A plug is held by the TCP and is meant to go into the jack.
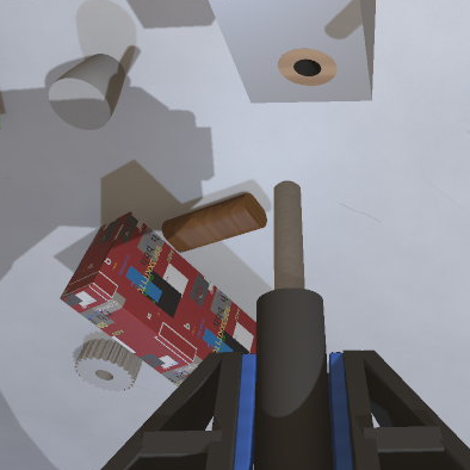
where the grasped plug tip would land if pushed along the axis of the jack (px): (301, 70)
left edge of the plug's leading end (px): (277, 185)

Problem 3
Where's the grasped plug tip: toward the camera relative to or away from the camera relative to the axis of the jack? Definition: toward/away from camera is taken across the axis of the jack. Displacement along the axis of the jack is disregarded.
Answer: away
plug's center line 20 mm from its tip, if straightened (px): (270, 323)
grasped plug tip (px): (287, 186)
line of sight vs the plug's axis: 55°

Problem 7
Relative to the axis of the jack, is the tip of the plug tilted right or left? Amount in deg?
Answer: 7° left

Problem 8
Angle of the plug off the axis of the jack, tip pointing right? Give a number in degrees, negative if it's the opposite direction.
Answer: -7
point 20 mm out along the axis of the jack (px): (295, 173)
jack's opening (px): (307, 67)

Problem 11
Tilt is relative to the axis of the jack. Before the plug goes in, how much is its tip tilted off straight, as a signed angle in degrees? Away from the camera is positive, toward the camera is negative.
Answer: +8°

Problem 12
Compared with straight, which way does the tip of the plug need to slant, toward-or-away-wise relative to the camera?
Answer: Toward the camera
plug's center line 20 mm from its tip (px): (290, 317)
